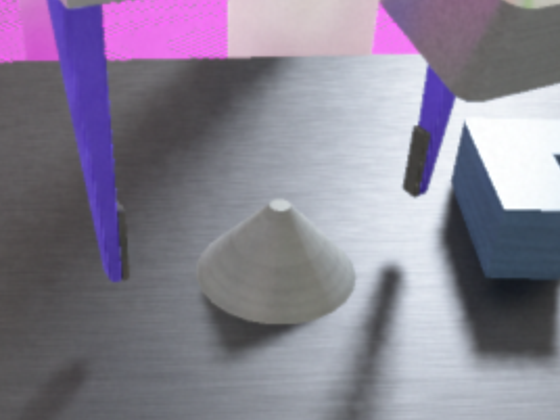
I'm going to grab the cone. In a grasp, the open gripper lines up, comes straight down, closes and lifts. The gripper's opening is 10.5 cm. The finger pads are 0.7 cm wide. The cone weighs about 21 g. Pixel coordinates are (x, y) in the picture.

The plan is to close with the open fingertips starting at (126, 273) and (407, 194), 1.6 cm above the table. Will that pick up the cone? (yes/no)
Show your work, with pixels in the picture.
Way in: clear.
The fingers overlap it by 1.1 cm from their tips.
They meet a corner or a slope.
That's too steep for friction to hold.
Answer: no
